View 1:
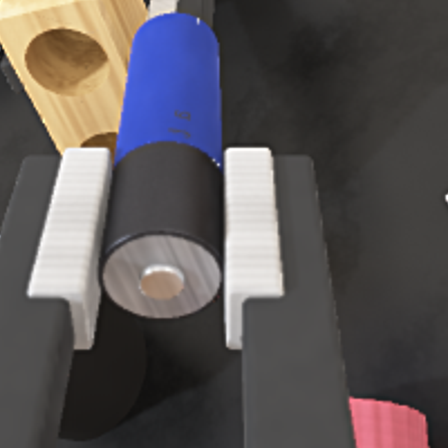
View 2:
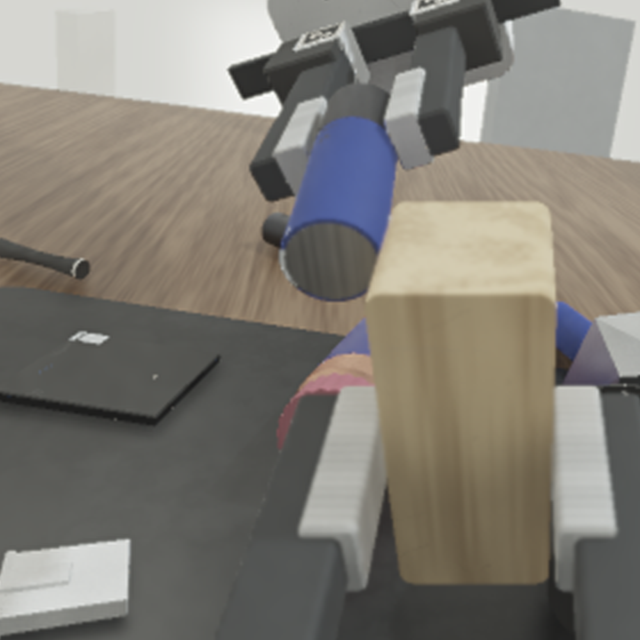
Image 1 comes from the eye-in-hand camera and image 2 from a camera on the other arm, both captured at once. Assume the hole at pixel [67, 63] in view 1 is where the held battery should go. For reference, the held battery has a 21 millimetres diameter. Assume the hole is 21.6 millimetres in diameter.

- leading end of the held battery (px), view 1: [175, 49]
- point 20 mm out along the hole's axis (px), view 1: [50, 114]
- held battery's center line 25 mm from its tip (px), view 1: [171, 111]
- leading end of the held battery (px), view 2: [331, 262]
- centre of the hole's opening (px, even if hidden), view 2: [475, 280]
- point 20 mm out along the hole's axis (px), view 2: [479, 230]
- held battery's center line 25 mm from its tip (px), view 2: [345, 200]
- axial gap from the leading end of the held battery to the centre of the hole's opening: 5.4 mm
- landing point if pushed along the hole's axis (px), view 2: [325, 277]
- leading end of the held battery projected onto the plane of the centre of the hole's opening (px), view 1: [177, 36]
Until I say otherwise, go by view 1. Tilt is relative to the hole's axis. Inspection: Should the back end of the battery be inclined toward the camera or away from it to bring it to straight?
The back end should be inclined 5° away from the camera.
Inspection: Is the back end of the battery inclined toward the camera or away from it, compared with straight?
The back end is inclined 5° toward the camera.
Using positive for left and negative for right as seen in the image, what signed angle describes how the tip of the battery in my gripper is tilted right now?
2°
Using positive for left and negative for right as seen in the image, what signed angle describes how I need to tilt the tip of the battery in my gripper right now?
-2°
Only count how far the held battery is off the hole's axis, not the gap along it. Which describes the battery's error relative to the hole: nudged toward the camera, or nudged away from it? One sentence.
It's nudged toward the camera.
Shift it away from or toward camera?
Away
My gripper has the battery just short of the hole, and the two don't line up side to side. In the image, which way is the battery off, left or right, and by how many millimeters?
Right, 25.2 mm
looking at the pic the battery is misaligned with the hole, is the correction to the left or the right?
to the left
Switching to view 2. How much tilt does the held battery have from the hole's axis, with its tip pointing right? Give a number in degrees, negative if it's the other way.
+5
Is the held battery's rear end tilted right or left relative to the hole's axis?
left
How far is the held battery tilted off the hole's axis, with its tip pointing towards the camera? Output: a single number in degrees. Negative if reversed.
-2
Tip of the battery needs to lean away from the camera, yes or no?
No
